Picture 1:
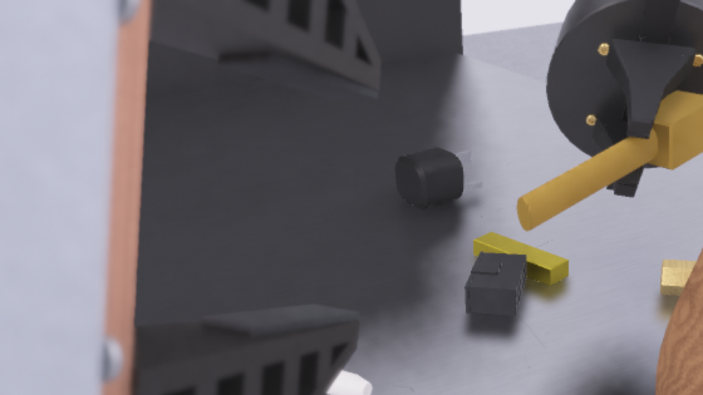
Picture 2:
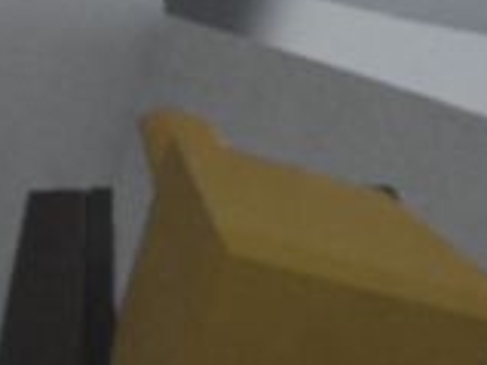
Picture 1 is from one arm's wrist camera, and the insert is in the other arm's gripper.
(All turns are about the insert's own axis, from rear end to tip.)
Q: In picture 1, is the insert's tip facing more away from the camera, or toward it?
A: toward
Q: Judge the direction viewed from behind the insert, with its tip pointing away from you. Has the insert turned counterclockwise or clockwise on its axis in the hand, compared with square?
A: clockwise
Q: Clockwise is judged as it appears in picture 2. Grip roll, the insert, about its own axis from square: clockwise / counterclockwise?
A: clockwise
